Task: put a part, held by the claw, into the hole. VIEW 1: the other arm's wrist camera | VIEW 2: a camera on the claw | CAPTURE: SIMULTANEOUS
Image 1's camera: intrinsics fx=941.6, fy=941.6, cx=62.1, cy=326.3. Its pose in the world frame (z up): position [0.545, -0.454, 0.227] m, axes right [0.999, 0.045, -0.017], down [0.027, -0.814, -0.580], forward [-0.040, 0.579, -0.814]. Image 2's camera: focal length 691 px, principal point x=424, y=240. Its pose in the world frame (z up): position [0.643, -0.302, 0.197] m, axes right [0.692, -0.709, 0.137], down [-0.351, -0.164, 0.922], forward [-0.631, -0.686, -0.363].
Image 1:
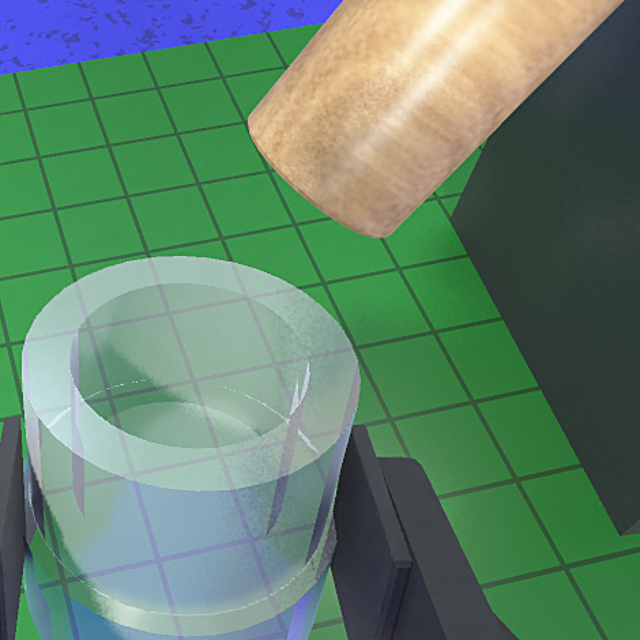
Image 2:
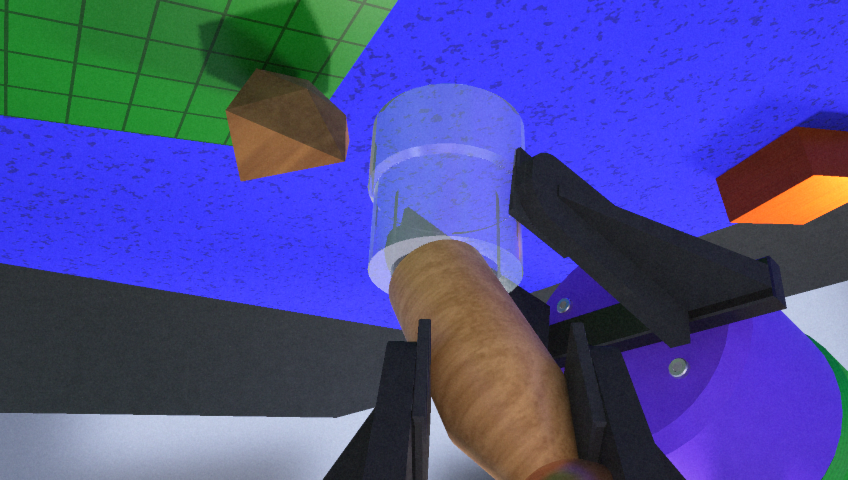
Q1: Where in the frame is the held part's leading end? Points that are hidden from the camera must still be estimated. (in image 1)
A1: x=316, y=177

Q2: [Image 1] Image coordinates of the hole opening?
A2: x=188, y=358

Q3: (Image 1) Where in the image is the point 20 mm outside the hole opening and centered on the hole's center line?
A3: x=204, y=179

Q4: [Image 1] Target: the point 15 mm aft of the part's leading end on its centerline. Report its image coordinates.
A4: x=430, y=51

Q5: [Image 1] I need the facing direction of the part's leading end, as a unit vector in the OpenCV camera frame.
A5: [-0.54, 0.67, 0.51]

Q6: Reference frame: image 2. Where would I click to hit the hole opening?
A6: x=445, y=274

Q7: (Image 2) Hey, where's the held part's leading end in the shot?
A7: x=437, y=282

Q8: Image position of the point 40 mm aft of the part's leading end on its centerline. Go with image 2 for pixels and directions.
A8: x=535, y=456

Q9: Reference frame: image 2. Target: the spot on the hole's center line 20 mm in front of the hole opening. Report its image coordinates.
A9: x=443, y=368

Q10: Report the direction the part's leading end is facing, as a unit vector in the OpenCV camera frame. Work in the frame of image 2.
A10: [-0.29, -0.50, 0.82]

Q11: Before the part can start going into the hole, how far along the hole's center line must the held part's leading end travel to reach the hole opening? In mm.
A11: 11.2 mm

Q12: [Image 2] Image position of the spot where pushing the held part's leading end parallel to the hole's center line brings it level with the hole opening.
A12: x=439, y=227

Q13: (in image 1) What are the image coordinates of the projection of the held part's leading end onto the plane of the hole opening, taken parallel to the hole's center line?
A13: x=300, y=267

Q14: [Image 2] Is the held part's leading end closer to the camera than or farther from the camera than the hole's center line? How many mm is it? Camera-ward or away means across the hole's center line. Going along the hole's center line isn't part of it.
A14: closer, 18.9 mm

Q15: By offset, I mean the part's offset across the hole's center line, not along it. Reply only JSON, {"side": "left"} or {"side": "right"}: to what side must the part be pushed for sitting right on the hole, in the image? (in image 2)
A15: {"side": "right"}

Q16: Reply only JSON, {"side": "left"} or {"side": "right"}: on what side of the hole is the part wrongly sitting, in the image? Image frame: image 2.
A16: {"side": "left"}

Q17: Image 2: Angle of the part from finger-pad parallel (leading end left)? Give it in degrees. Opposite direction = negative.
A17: 19

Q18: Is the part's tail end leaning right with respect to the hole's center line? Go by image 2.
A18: yes

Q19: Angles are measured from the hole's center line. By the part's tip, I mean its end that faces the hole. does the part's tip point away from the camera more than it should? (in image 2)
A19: yes

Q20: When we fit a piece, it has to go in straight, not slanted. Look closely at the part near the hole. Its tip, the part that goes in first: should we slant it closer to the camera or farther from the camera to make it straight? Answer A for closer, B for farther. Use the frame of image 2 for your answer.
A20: A

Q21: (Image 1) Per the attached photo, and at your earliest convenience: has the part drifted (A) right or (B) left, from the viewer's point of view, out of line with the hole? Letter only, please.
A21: A
